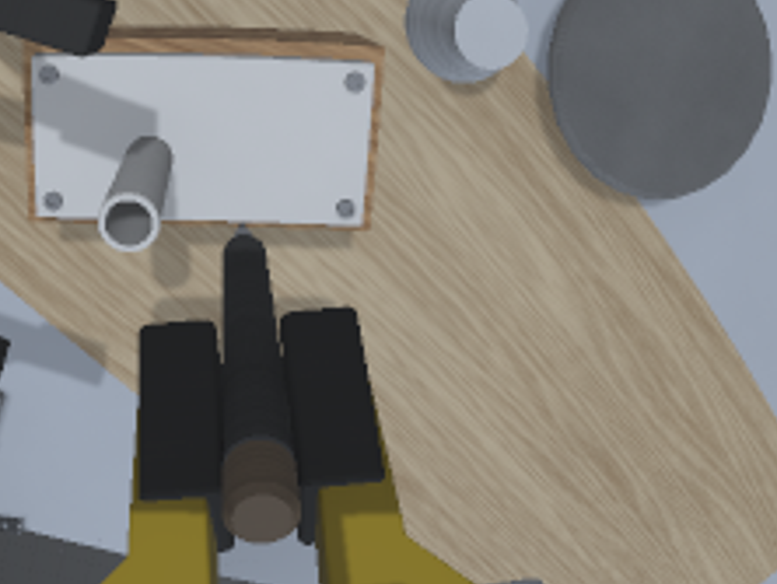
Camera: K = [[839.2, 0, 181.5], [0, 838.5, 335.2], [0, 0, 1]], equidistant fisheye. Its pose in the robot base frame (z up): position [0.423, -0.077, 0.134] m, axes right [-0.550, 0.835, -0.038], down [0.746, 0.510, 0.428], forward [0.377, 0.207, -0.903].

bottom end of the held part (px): (242, 224)
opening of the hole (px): (128, 223)
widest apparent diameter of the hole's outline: 48 px
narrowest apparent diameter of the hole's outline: 45 px
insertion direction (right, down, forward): [0.04, -0.43, 0.90]
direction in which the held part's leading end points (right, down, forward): [0.04, -0.43, 0.90]
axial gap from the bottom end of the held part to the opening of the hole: 1.6 mm
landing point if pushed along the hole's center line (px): (241, 222)
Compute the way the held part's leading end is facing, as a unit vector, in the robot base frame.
[0.00, 0.00, -1.00]
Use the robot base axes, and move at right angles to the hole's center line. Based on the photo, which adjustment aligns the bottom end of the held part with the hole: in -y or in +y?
-y
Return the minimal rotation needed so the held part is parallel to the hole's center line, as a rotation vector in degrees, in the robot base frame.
[0, 0, 0]
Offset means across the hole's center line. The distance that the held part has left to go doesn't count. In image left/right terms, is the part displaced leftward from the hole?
No
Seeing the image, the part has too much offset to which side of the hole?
The right
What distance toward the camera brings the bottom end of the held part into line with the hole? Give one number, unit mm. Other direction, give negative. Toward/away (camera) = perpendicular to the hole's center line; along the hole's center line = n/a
-3.2
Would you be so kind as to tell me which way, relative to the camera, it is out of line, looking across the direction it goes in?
Toward the camera
